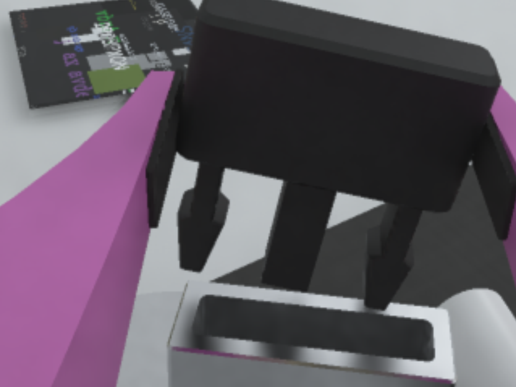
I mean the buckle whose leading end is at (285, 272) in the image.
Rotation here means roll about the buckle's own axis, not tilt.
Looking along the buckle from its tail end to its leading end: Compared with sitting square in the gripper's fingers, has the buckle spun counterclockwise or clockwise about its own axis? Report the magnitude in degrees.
4° clockwise

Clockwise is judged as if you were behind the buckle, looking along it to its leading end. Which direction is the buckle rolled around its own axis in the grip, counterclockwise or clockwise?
Clockwise

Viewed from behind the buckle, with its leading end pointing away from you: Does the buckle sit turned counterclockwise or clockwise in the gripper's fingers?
Clockwise
